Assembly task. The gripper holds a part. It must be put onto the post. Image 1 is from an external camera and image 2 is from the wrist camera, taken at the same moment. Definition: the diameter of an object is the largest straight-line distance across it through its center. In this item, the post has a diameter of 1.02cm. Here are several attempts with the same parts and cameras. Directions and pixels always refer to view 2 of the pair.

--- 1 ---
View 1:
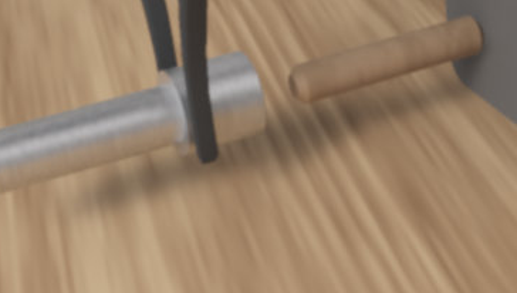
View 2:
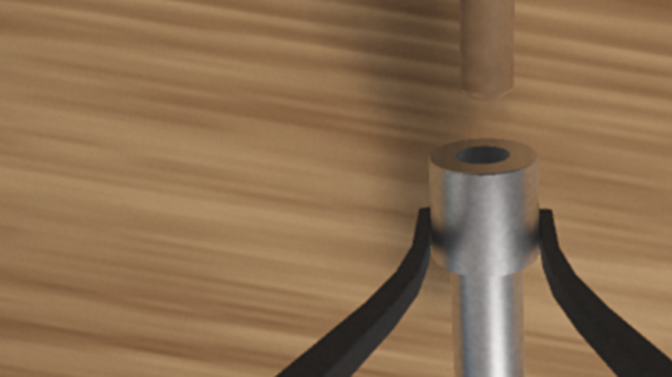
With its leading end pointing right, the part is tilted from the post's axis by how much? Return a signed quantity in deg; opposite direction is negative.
-1.7
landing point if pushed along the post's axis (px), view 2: [482, 98]

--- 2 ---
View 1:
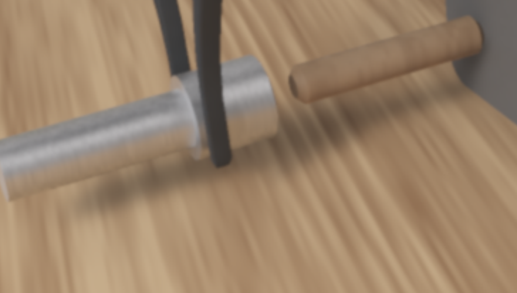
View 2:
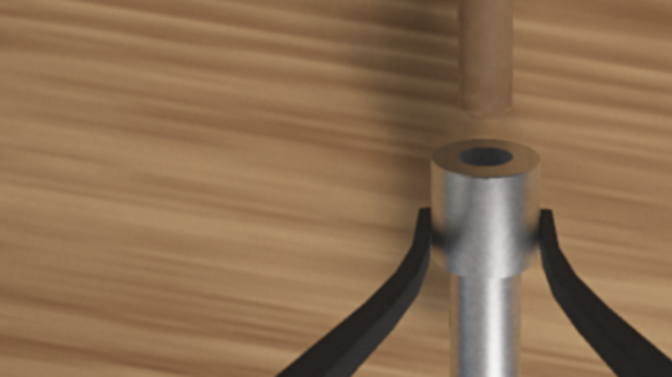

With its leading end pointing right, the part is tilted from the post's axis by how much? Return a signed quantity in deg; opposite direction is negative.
0.0
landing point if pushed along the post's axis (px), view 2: [485, 115]

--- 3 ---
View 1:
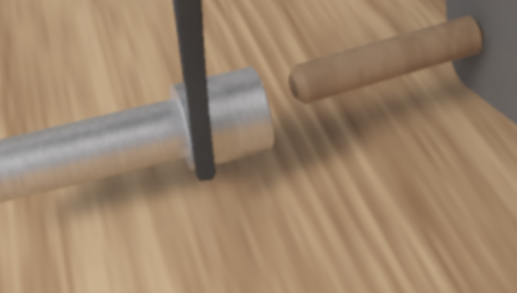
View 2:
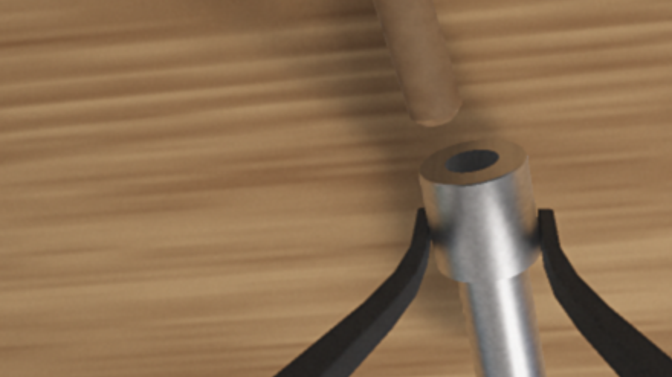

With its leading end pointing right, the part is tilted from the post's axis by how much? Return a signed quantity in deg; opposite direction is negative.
5.6
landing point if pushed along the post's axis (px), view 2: [457, 112]

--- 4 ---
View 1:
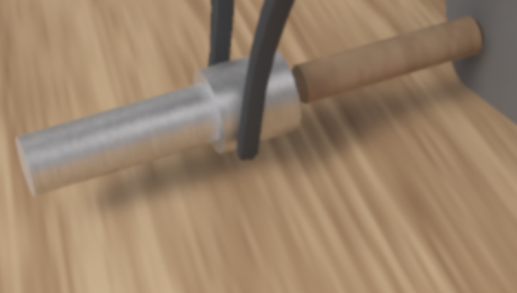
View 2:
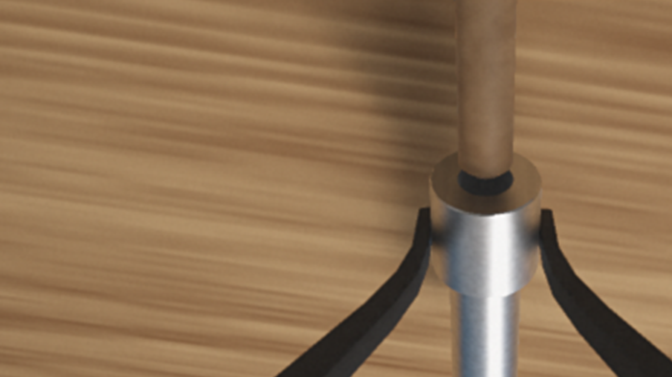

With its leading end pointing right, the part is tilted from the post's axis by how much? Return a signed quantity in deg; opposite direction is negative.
0.1
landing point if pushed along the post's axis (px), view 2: [485, 168]
